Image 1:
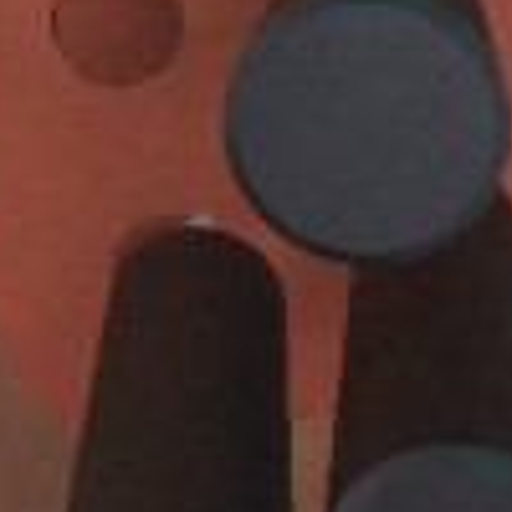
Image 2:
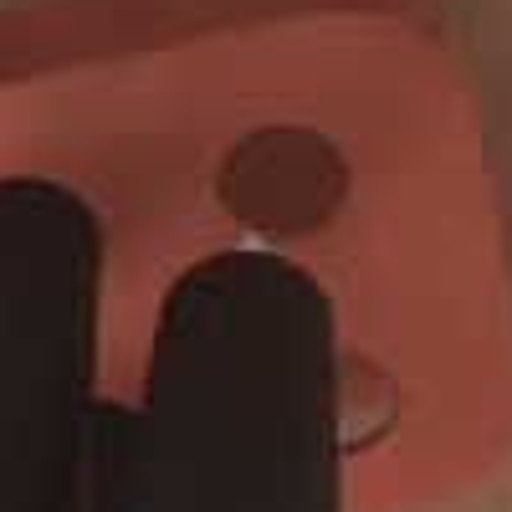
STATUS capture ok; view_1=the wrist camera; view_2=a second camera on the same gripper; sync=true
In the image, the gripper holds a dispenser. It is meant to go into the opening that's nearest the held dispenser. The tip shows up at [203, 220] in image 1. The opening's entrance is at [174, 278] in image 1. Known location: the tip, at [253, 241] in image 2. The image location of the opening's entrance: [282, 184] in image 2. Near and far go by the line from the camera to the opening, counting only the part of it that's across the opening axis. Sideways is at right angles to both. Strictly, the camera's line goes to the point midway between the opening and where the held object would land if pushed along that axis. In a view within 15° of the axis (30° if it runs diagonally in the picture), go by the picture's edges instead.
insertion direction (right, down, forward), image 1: [0.17, -0.16, 0.97]

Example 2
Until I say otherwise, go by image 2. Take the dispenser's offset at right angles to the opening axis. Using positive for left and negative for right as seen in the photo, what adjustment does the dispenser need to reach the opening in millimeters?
-3.7 mm
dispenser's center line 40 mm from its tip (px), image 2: [237, 434]
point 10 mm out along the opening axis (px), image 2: [290, 233]

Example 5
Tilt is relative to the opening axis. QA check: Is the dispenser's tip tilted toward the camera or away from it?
The tip is tilted 7° away from the camera.

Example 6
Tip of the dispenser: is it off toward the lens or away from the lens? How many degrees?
Away from the lens, 7°
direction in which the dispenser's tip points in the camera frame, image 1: [0.09, -0.28, 0.96]
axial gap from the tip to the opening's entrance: 0.3 mm
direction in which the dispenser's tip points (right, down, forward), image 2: [0.09, -0.28, 0.96]

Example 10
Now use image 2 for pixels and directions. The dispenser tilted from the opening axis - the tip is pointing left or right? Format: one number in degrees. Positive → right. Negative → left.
4

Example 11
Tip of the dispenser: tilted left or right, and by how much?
Right by 4°

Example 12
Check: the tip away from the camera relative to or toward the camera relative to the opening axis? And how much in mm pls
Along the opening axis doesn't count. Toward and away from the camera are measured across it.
away, 5.9 mm

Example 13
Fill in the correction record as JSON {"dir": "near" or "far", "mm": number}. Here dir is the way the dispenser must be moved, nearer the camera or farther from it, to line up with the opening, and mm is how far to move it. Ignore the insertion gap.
{"dir": "near", "mm": 5.9}
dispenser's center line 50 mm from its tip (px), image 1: [183, 473]
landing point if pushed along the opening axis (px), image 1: [203, 220]
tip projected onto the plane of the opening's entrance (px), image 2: [252, 240]
